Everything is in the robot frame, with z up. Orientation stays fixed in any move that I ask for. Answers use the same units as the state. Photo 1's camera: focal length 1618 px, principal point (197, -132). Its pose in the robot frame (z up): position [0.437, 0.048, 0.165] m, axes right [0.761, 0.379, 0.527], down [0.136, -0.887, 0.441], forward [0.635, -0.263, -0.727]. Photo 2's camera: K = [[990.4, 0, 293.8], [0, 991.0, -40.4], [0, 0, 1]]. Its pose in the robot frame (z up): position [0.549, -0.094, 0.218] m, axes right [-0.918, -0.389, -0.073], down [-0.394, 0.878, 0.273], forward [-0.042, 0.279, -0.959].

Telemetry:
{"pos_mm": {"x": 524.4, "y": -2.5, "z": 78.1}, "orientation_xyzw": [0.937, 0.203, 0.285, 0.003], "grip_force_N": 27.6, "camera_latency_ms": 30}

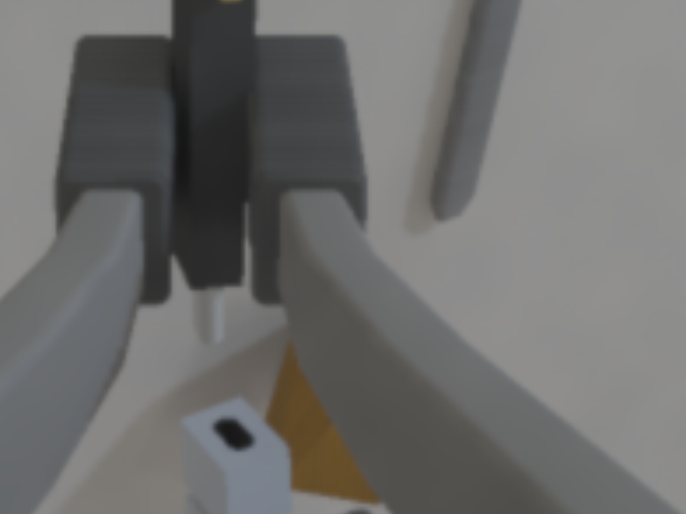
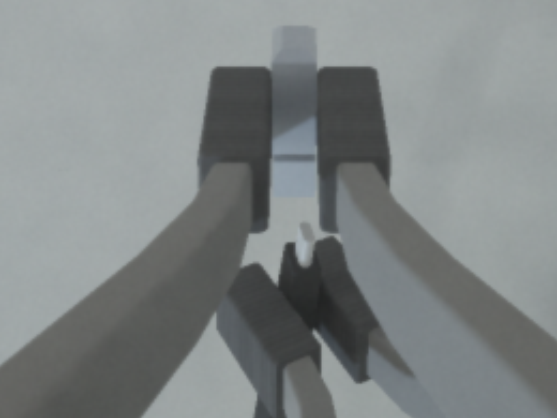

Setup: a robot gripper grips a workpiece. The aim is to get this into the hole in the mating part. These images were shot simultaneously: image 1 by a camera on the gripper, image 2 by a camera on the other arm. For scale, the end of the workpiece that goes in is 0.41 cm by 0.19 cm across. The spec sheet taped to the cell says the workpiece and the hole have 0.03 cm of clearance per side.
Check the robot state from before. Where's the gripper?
{"x": 524.4, "y": -2.5, "z": 78.1}
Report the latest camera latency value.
30 ms
